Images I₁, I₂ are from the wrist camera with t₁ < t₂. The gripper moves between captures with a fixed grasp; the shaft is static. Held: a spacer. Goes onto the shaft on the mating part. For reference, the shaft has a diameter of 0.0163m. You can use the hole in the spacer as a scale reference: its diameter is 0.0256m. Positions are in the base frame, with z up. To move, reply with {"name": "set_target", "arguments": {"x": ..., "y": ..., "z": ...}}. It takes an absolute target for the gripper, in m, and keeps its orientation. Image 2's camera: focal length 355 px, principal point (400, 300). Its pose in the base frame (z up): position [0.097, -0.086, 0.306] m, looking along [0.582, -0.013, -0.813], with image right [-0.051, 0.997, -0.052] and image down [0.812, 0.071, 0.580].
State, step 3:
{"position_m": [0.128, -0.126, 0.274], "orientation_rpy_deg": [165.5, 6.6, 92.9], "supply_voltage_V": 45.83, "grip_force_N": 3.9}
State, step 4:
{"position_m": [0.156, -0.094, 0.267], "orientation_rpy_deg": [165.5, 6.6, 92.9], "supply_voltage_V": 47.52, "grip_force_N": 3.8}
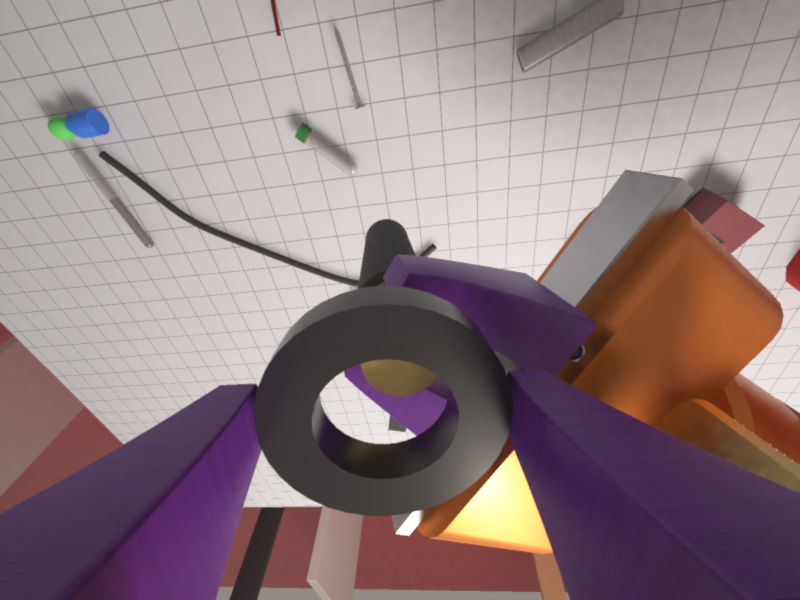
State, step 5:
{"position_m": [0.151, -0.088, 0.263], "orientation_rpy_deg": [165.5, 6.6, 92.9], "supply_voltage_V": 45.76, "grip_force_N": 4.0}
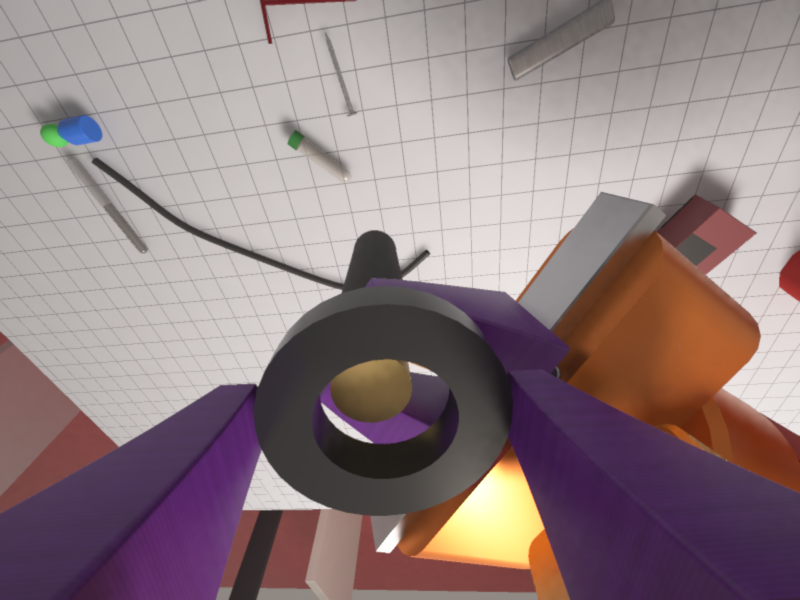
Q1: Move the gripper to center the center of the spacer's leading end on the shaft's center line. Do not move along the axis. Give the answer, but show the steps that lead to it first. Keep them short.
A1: Now at [0.151, -0.088, 0.263]
Move by [0.000, -0.003, 0.000]
x: 0.151 + 0.000 = 0.151
y: -0.088 - 0.003 = -0.091
z: 0.263 + 0.000 = 0.263
Final answer: {"name": "set_target", "arguments": {"x": 0.151, "y": -0.091, "z": 0.263}}
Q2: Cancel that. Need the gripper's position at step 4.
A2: [0.156, -0.094, 0.267]
